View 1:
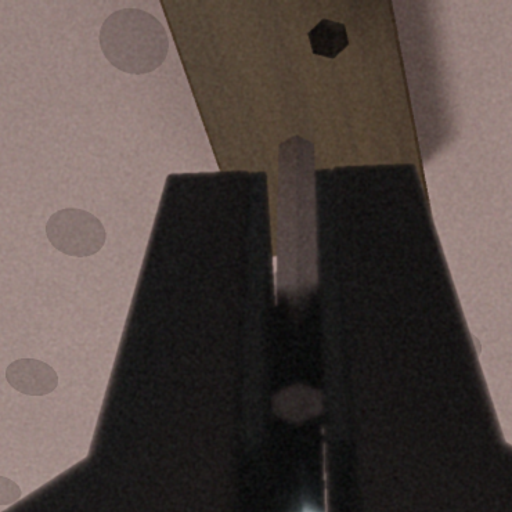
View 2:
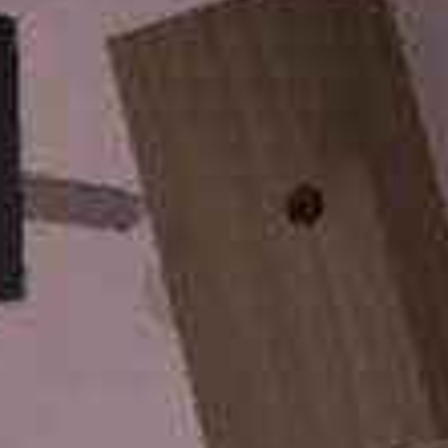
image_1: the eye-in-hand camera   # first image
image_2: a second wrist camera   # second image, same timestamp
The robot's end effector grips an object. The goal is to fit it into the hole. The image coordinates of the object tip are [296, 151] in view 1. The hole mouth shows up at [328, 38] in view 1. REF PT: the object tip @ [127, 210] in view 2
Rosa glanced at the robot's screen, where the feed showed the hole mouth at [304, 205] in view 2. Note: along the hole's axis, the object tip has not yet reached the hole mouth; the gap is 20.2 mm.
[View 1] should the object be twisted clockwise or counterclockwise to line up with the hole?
counterclockwise

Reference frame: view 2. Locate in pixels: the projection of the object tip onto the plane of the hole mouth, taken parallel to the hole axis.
[270, 231]

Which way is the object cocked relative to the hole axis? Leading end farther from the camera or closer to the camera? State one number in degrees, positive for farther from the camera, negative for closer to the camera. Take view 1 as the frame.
0

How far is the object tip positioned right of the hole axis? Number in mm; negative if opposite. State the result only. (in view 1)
-3.9

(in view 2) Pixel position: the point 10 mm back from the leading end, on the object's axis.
[39, 198]

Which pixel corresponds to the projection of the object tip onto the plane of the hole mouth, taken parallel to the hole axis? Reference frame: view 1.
[295, 59]

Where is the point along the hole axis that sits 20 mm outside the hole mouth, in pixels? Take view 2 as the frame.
[168, 182]

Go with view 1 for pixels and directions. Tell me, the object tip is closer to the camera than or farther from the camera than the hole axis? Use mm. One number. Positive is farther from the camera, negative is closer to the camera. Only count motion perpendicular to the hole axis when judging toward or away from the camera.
2.2

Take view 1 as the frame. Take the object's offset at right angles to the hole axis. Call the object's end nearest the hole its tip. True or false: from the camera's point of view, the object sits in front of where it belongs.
False

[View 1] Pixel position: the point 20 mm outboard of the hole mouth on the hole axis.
[335, 128]

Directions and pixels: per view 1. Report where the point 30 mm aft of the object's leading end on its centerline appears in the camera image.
[298, 353]

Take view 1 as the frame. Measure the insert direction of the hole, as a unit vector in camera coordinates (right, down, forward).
[0.00, -0.69, 0.73]

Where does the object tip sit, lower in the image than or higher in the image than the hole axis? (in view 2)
Lower

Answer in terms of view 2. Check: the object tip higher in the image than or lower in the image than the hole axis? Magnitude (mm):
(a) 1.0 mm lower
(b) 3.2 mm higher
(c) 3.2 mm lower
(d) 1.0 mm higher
c
